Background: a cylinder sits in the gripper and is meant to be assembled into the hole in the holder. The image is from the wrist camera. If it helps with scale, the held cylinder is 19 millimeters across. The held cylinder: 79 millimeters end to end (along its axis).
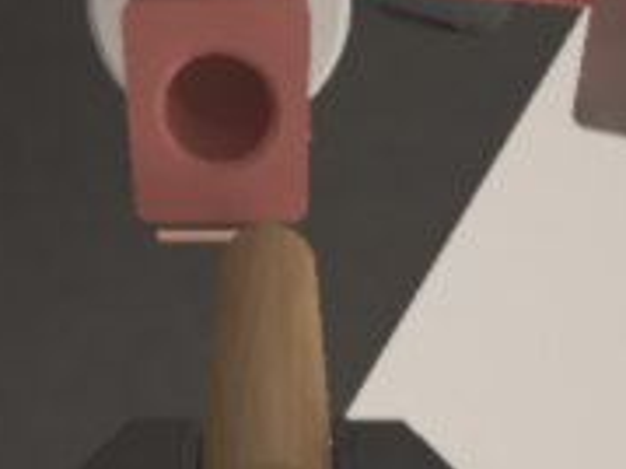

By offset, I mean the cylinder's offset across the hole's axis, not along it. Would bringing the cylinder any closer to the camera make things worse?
No
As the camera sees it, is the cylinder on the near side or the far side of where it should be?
the far side
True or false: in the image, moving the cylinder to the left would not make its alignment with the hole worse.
True
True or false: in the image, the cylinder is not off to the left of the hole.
True
